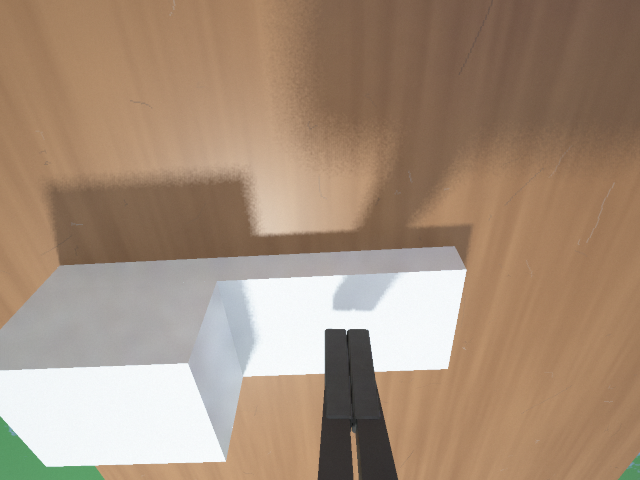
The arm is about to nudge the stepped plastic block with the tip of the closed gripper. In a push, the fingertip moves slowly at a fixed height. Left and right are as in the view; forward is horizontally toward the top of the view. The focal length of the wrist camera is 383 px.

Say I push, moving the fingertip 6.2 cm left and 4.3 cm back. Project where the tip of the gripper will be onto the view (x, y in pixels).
(185, 411)

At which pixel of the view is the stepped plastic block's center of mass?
(198, 346)

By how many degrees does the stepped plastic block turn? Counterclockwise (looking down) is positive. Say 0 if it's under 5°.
-25

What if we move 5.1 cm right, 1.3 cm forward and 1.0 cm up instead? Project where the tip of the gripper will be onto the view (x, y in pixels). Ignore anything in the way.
(524, 332)
